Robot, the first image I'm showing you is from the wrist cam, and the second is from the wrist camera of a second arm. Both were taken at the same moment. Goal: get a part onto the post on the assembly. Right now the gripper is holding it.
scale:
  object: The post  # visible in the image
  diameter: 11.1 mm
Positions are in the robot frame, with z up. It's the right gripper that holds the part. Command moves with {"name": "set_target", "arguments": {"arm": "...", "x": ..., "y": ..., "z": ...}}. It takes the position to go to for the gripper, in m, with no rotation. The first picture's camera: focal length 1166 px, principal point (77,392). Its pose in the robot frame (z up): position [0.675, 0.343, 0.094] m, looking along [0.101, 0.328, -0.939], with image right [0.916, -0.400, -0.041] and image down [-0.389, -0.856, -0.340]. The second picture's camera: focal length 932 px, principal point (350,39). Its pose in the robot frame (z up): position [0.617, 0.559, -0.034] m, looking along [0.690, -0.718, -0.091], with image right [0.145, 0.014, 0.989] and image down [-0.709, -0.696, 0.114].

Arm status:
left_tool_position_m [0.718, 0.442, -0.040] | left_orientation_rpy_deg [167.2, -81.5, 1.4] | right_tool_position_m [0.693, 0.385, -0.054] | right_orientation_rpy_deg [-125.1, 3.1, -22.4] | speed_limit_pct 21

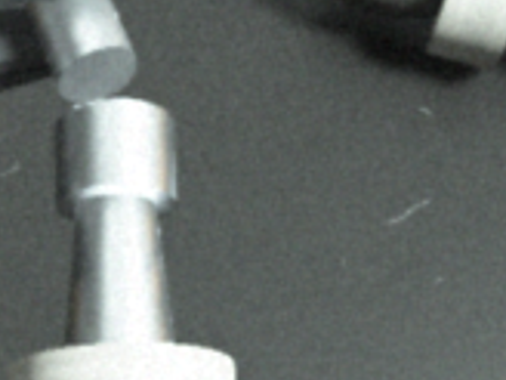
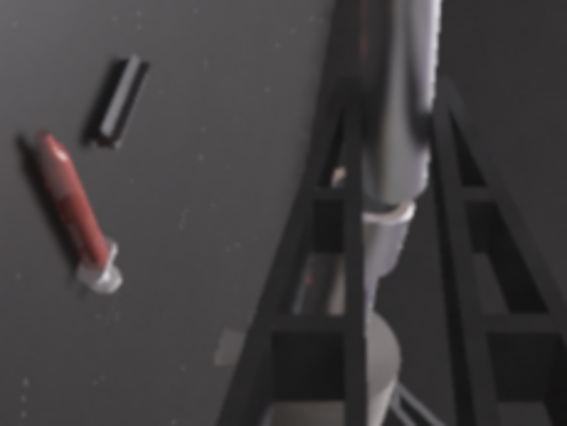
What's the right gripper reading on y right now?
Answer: 0.385
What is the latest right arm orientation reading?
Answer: [-125.1, 3.1, -22.4]
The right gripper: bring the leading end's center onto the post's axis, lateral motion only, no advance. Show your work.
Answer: Now at [0.693, 0.385, -0.054]
Move by [0.000, 0.000, 0.004]
x: 0.693 + 0.000 = 0.693
y: 0.385 + 0.000 = 0.385
z: -0.054 + 0.004 = -0.050
Answer: {"name": "set_target", "arguments": {"arm": "right", "x": 0.693, "y": 0.385, "z": -0.050}}
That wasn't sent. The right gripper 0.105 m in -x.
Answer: {"name": "set_target", "arguments": {"arm": "right", "x": 0.588, "y": 0.385, "z": -0.054}}
